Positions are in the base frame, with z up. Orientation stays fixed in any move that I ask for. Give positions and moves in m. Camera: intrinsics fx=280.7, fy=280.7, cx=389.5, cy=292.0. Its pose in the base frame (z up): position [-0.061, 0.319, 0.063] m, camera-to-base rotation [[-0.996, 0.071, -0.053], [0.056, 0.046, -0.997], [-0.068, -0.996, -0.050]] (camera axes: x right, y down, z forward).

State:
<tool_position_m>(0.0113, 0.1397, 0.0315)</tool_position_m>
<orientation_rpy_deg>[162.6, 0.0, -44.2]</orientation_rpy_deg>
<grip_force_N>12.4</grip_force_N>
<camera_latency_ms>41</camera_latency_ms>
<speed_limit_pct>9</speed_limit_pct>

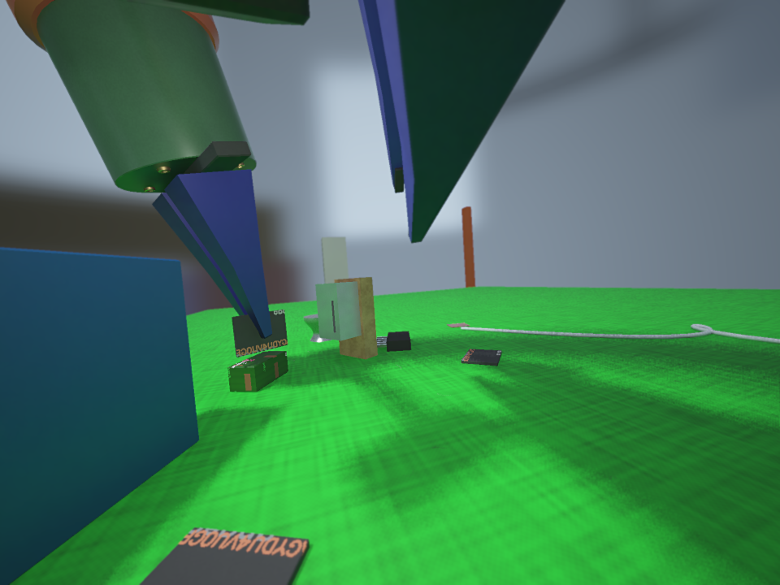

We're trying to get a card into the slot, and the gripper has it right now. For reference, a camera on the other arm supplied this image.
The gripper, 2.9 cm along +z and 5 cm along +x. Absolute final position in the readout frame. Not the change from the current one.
(0.0613, 0.1397, 0.0605)
